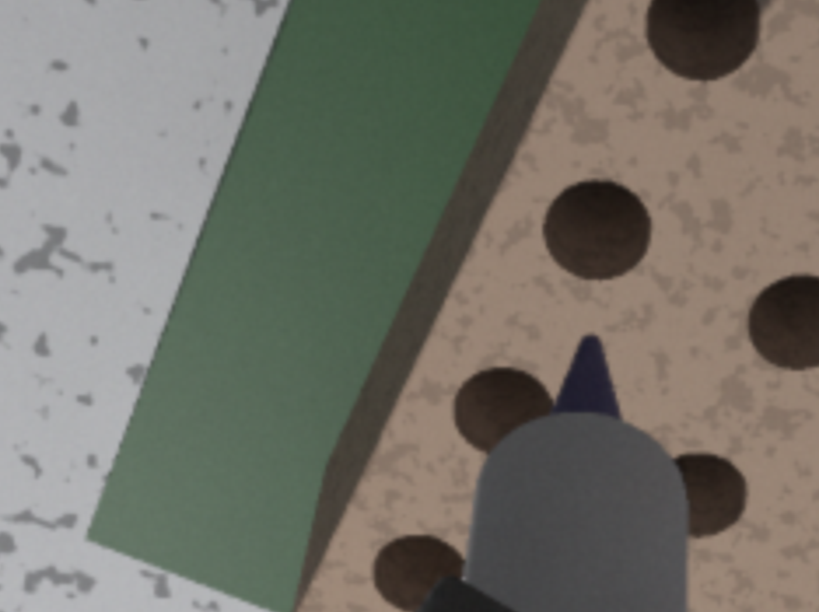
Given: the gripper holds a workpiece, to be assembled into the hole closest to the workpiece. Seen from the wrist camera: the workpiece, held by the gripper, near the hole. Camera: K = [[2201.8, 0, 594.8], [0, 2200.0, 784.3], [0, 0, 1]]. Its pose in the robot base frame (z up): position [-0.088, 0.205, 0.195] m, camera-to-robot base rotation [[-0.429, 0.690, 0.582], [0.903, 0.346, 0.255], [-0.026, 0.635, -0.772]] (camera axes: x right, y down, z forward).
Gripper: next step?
It's lined up and straight, so slide it straight in.
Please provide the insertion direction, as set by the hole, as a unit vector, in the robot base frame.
[0.00, 0.00, -1.00]
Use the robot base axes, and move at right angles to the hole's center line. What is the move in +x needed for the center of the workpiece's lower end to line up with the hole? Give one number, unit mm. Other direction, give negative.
-0.3
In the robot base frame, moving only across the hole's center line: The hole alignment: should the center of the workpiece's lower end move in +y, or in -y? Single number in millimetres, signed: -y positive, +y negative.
+0.1
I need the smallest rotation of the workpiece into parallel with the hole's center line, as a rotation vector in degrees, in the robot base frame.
[0, 0, 0]
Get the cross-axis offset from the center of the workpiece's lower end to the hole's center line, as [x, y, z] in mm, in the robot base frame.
[-0.3, -0.1, 0.0]
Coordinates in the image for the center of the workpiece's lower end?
(590,344)
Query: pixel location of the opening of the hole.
(597,230)
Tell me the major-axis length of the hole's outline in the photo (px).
109 px
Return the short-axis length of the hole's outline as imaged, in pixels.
101 px
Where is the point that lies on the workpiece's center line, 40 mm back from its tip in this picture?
(576,570)
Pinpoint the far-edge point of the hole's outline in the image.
(594,280)
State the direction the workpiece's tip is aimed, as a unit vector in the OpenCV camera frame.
[0.03, -0.63, 0.77]
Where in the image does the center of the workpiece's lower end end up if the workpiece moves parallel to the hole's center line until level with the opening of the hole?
(596,233)
